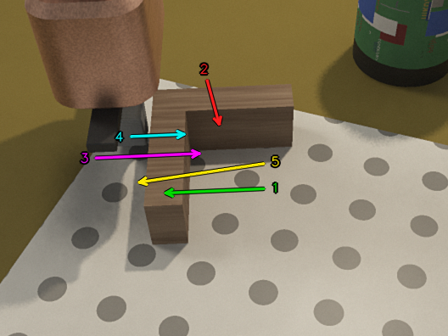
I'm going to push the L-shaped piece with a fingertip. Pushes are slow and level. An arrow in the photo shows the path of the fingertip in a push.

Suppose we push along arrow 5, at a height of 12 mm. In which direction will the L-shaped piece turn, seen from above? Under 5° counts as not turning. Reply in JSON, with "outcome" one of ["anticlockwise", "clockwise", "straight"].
{"outcome": "clockwise"}
